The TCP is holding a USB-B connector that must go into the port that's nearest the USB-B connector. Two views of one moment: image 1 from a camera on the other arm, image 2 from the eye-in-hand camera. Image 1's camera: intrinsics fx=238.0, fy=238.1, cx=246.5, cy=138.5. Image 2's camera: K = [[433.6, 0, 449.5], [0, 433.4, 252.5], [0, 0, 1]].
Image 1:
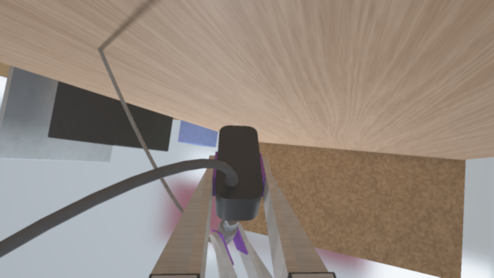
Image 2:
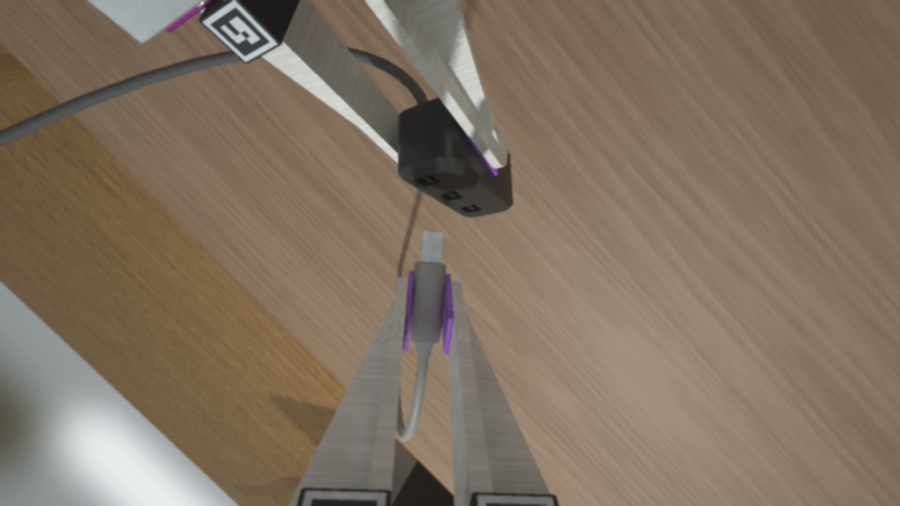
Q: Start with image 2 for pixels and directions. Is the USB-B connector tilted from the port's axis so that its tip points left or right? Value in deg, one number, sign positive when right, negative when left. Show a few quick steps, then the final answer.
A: Tip at [432, 232]
30 mm back along its center line: [426, 311]
If it were straight, that would be at [433, 310]
The difference has a component of 6.5 px left
At about 2.71 px/mm, that's 6.5 / 2.71 = 2.4 mm
Its back end leans asin(2.4 / 30) = 5° that way, so its tip points right
So: 5

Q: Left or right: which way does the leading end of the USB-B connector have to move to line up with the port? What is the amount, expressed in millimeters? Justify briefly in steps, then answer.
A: Tip at [432, 232], port at [427, 181]
Gap along the axis ≈ 21.6 mm
Pushed straight in, it lands at [432, 180]
Its miss has a component of 4.3 px right
Scale that way ≈ 2.53 px/mm
Offset = 4.3 / 2.53 = 1.7 mm
So: Left, 1.7 mm

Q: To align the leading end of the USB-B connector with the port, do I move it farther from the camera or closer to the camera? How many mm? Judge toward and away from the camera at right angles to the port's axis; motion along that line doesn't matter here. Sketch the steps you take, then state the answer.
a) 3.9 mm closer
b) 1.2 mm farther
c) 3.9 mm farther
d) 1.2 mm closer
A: Image 2: tip at [432, 232], port at [427, 181]
Image 1: tip at [231, 220], port at [230, 204]
Let g be the gap along the axis, d the offset away from image 2's camera, and s the offset to the right in image 2
s ≈ 1.7 mm
In image 2 it looks 19.2 mm out along the axis: 0.91 g + 0.41 d = 19.2
In image 1 it looks 11.0 mm out along the axis: 0.51 g - 0.7 d - 0.49 s = 11.0
Solving: g = 21.6 mm, d = -1.2 mm
So: b

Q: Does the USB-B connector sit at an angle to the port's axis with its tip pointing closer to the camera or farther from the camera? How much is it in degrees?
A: Closer, 10 degrees

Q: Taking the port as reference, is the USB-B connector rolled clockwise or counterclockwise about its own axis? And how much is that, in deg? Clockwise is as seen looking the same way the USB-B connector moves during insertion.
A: Clockwise, 36 degrees
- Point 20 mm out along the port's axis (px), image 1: [229, 219]
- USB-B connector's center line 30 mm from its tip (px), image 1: [224, 234]
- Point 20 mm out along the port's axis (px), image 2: [428, 229]
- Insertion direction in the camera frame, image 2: [-0.02, -0.97, 0.26]
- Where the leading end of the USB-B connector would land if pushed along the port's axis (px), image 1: [233, 204]

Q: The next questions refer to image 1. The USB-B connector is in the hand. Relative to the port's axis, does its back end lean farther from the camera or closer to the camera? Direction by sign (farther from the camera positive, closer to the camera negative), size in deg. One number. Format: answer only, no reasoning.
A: 5

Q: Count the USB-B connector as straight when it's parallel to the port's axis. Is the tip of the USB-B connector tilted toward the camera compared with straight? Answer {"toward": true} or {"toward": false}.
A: {"toward": true}
